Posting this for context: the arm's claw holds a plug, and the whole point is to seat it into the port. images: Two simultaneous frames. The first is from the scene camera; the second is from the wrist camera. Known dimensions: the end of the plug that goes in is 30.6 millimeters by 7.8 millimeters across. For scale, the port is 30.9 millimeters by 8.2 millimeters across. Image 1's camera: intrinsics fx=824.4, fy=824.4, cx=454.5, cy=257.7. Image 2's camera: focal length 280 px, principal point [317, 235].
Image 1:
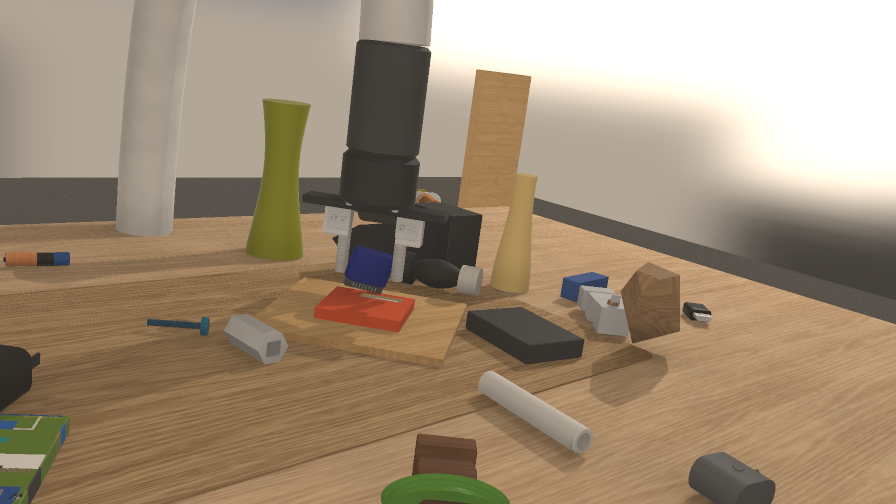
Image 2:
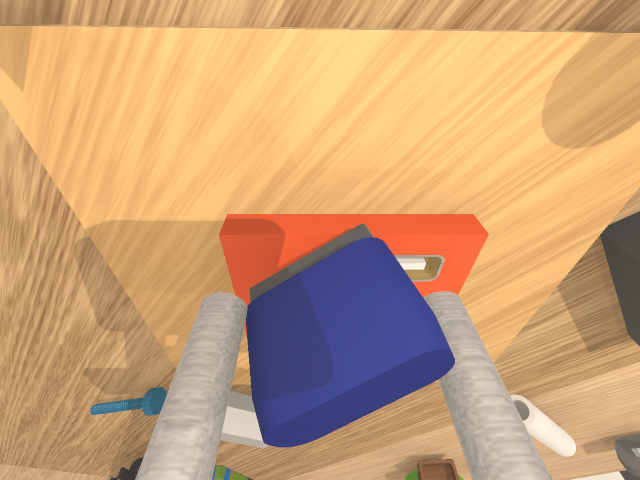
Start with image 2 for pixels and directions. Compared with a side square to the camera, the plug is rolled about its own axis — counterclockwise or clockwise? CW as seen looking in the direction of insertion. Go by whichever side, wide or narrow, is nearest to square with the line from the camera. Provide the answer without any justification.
counterclockwise

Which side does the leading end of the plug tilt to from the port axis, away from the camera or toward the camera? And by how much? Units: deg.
2° toward

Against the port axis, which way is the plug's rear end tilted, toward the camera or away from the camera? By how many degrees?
2° away

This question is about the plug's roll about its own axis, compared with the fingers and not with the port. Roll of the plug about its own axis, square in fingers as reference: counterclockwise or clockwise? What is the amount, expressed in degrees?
28° counterclockwise

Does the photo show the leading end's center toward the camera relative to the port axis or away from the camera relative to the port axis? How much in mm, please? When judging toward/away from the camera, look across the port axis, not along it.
7.7 mm toward

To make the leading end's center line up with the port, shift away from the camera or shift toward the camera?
away

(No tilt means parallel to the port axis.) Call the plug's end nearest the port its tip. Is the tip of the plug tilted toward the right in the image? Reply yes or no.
no

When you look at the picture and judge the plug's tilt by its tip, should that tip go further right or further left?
The tip should go further right.

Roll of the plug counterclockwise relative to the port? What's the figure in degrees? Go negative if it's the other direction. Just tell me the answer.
28

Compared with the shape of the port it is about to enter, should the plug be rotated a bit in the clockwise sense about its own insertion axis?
Yes
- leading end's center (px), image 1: [362, 287]
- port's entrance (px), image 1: [381, 297]
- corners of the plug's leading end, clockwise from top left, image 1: [342, 281], [379, 290], [381, 294], [344, 285]
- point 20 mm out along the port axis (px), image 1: [384, 272]
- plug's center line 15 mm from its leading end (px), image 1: [368, 270]
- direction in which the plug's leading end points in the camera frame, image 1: [-0.37, 0.89, 0.25]
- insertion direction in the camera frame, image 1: [-0.13, 0.96, 0.24]
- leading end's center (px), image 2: [311, 265]
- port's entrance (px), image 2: [378, 268]
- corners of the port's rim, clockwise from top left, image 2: [317, 257], [443, 256], [434, 279], [316, 280]
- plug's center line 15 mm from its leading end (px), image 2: [330, 320]
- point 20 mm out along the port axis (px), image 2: [396, 342]
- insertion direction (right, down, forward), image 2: [-0.02, -0.63, 0.77]
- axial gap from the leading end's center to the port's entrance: 3.7 mm
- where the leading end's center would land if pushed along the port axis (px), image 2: [311, 254]
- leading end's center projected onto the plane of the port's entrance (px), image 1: [361, 292]
